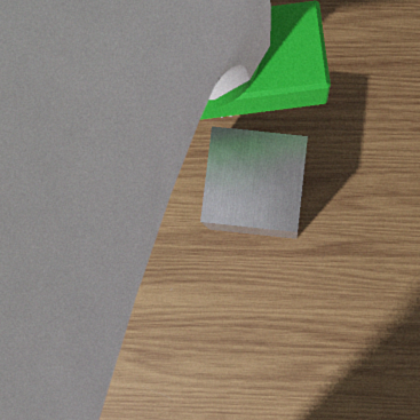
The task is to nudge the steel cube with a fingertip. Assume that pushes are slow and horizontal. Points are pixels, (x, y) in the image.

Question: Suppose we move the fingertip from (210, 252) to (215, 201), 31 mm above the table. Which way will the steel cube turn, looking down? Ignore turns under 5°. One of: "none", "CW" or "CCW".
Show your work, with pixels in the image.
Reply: In the image, it goes mostly up.
The center of mass is at (256, 185).
The push's line passes left of the center of mass.
Pushing up, left of the center of mass, turns it clockwise.
Answer: CW
